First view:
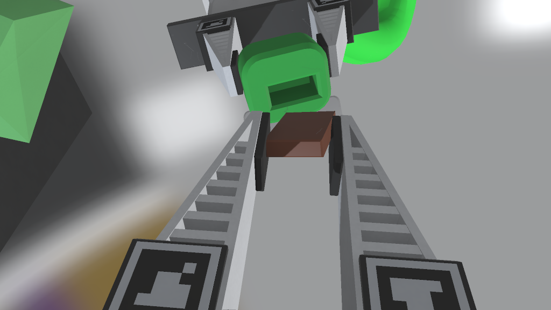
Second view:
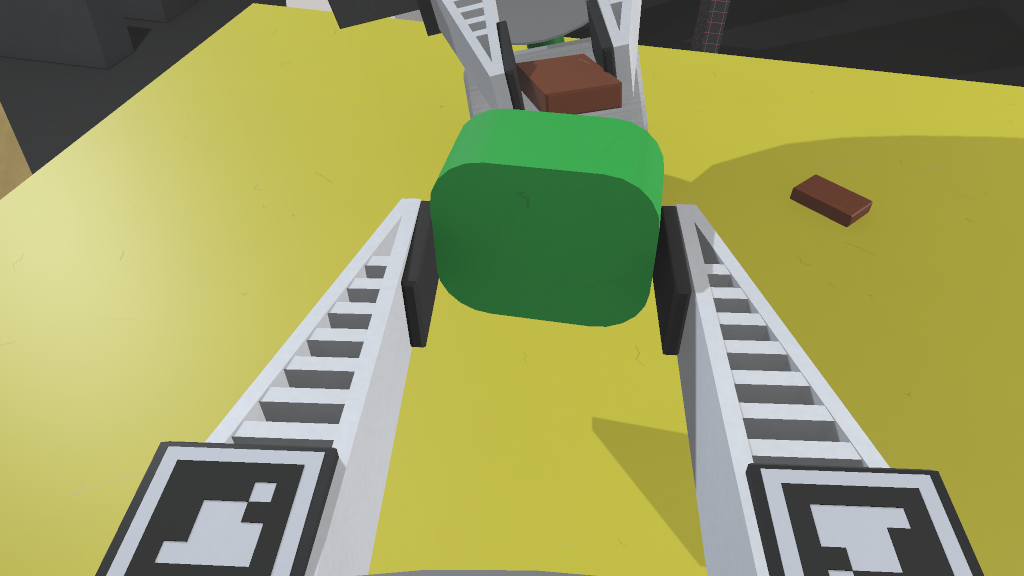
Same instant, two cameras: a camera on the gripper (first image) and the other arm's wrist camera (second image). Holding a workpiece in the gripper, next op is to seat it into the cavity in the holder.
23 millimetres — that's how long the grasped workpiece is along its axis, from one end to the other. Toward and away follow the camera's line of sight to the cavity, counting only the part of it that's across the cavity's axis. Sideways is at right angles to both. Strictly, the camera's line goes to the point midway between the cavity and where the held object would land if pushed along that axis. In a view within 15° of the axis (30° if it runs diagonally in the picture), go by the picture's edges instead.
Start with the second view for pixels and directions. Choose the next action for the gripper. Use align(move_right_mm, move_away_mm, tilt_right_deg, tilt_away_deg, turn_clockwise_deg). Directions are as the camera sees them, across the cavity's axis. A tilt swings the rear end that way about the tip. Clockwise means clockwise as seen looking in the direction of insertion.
align(0.4, -2.6, 23, -15, -3)

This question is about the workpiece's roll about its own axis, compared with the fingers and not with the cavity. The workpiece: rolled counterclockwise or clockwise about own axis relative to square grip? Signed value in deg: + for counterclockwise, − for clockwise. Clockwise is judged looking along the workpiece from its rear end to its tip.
9
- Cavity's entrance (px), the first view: [294, 91]
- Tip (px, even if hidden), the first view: [311, 118]
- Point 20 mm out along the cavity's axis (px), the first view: [308, 114]
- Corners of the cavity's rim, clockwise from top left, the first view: [268, 87], [316, 75], [319, 95], [272, 107]
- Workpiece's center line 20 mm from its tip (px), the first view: [295, 144]
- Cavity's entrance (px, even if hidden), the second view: [569, 174]
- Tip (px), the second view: [584, 101]
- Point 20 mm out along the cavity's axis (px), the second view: [585, 110]
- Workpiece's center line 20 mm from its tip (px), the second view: [553, 72]
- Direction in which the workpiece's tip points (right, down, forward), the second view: [0.24, 0.51, -0.83]
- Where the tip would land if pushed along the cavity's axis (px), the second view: [563, 187]
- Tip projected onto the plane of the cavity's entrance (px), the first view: [290, 85]

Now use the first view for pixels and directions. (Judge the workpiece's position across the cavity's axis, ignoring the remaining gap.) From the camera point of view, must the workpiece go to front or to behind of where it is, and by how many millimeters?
To behind, 2.6 mm

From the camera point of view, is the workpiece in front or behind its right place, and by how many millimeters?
In front, 2.6 mm
